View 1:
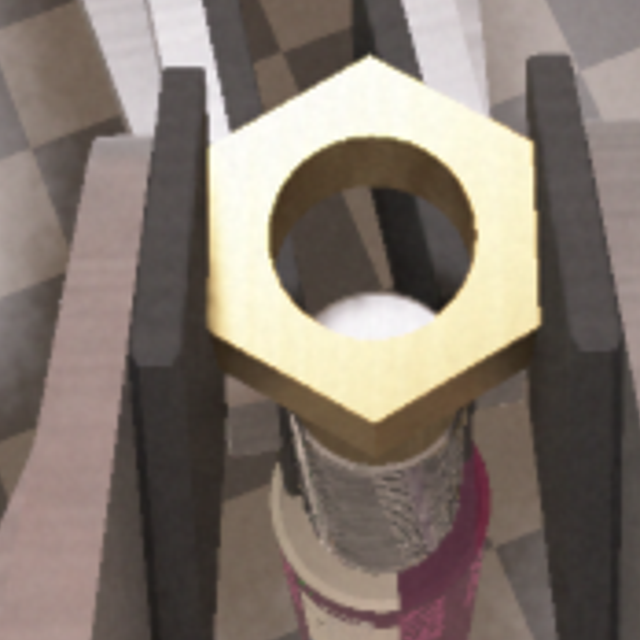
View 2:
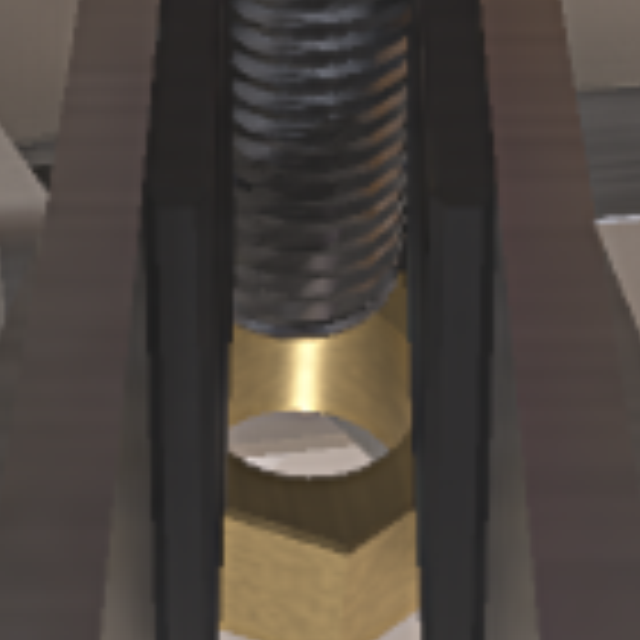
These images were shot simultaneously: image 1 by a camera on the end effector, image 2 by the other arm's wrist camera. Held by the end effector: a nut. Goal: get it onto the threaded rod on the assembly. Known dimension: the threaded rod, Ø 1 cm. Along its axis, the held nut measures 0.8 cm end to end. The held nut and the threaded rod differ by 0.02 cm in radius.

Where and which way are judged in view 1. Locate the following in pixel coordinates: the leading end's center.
(373, 281)
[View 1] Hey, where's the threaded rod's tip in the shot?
(376, 379)
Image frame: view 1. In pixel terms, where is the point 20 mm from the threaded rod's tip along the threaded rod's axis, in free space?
(373, 275)
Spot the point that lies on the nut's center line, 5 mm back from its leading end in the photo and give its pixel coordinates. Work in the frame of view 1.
(372, 254)
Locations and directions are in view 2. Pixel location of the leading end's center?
(307, 382)
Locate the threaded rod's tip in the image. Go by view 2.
(294, 261)
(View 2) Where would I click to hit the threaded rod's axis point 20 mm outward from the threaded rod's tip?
(276, 532)
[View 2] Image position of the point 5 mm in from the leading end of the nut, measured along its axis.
(302, 452)
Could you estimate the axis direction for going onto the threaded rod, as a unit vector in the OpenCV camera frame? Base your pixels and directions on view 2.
[0.05, -0.78, -0.62]
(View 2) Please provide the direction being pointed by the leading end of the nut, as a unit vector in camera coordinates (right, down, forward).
[0.05, -0.78, -0.62]
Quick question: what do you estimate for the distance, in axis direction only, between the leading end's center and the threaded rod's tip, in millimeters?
3.1 mm
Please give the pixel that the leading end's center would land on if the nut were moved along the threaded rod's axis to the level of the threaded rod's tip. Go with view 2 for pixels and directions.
(310, 337)
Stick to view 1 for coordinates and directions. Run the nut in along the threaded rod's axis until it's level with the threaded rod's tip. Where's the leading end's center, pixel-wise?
(374, 297)
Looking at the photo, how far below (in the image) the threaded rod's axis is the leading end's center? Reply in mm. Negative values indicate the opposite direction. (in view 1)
-4.4
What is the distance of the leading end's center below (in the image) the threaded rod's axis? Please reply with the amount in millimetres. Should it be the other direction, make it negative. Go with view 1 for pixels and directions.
-4.4
